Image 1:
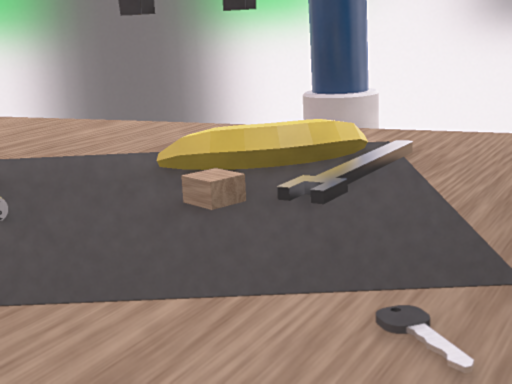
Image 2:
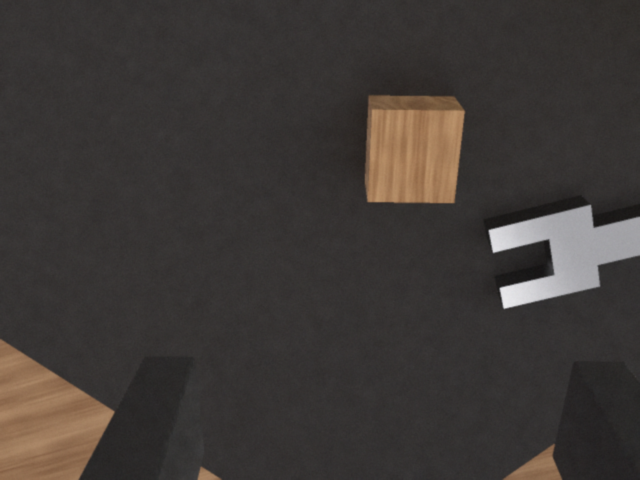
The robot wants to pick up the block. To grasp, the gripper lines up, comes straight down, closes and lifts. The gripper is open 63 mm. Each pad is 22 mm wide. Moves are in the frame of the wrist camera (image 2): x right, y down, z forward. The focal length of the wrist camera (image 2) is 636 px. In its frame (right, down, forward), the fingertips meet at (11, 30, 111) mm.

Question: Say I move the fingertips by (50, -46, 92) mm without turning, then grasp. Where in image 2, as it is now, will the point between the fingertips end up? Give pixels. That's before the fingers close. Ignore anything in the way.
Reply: (510, 187)

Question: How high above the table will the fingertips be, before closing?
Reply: 12 mm

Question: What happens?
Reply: A finger hits the block on the way in.
